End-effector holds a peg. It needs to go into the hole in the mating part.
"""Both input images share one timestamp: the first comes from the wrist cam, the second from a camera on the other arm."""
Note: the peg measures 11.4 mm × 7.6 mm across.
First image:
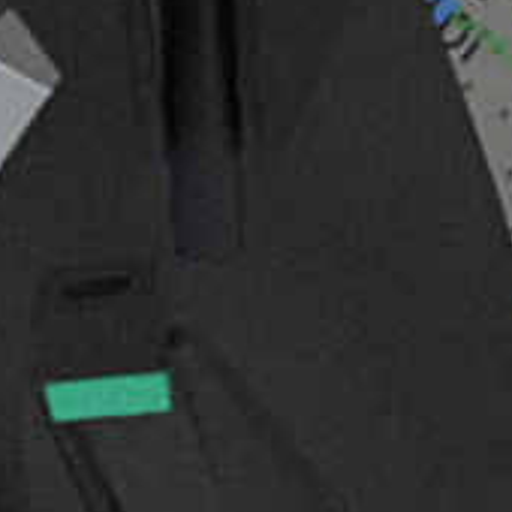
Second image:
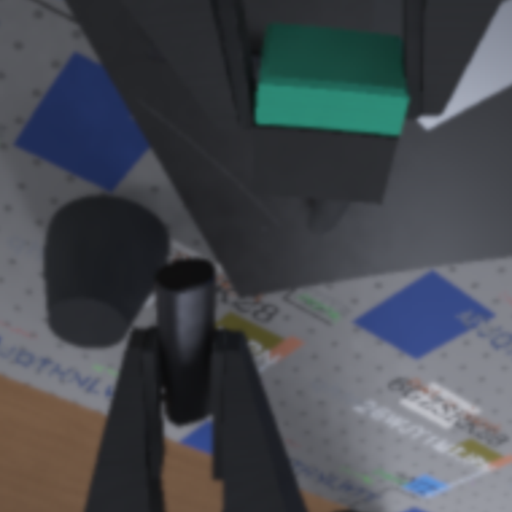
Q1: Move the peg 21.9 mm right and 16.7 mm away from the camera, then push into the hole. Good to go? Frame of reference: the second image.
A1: No. Swing the peg's back end 2° toward the camera, pivoting on its tip. Turn it 22° counterclockwise, as seen from its back end. Then make that move, and slide it straight in.

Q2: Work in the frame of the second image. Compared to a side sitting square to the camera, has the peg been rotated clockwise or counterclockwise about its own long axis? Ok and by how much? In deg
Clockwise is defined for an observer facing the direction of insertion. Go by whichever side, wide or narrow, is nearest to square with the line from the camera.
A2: clockwise, 16°

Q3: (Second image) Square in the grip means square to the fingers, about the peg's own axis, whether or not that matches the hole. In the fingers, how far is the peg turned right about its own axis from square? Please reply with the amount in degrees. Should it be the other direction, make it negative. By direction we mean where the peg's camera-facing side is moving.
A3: 22

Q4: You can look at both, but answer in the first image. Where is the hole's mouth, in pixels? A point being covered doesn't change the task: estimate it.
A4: (97, 285)

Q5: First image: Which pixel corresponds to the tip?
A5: (209, 253)

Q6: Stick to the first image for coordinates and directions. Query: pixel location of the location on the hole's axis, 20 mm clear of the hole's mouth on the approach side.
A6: (80, 185)

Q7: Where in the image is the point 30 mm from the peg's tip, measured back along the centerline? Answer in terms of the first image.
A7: (200, 69)

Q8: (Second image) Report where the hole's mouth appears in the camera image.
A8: (317, 164)

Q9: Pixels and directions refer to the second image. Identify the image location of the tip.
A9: (185, 273)

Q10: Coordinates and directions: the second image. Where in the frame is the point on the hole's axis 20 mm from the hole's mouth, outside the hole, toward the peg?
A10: (305, 240)

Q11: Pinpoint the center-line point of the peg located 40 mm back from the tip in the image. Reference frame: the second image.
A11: (188, 389)

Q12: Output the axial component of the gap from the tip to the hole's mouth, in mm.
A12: 12.4 mm

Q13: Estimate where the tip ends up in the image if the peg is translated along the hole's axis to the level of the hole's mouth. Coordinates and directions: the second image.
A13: (183, 223)

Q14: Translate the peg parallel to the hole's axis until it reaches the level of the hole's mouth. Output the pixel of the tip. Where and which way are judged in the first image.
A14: (215, 320)
